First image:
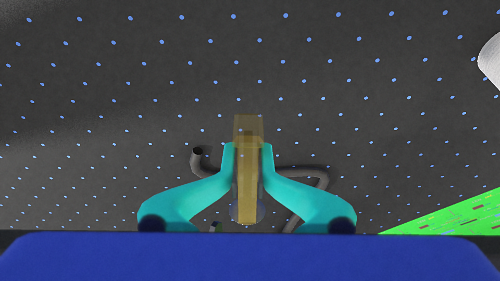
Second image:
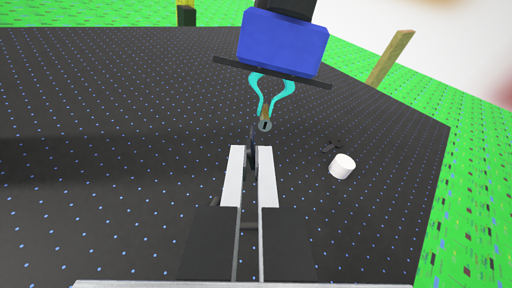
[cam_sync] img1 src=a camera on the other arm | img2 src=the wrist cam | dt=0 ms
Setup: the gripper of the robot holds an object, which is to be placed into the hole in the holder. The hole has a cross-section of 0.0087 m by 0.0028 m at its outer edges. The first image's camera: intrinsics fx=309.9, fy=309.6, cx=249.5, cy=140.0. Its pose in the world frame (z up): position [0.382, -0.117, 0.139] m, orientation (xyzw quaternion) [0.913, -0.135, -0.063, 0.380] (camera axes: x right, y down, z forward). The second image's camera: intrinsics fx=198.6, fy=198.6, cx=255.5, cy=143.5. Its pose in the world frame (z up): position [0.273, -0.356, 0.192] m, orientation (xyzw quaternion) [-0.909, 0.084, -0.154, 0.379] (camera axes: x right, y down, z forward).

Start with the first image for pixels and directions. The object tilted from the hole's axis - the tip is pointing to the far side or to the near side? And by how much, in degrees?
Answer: 0°
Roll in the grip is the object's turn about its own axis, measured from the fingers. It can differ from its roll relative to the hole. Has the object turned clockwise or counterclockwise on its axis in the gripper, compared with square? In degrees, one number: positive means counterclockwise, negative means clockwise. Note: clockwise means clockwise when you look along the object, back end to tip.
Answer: 14
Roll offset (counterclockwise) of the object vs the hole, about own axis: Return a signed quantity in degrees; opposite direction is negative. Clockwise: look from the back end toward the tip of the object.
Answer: 25
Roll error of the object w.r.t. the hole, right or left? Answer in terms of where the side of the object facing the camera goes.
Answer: Left
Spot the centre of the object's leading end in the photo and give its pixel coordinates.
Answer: (214, 224)
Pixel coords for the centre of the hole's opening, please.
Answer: (247, 210)
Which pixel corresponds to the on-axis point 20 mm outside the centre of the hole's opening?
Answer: (246, 242)
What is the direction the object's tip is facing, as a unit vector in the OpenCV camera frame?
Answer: [0.01, -0.81, -0.59]
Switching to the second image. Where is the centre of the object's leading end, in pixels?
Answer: (252, 126)
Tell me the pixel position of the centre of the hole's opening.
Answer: (264, 125)
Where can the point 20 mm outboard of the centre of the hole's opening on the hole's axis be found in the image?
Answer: (265, 136)
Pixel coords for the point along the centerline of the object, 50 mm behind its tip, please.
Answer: (251, 159)
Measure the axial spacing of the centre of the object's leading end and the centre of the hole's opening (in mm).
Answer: 8.0 mm
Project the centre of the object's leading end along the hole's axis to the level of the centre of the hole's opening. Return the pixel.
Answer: (252, 122)
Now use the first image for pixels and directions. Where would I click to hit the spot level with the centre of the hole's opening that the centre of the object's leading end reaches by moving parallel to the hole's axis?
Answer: (213, 210)
